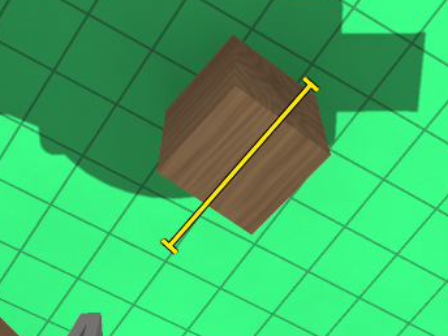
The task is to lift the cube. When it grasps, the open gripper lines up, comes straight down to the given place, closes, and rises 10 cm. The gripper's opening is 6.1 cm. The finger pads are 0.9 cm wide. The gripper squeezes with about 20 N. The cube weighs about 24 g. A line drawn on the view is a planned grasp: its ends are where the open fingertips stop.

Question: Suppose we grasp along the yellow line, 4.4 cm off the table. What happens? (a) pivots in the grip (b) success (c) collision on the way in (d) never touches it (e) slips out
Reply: d
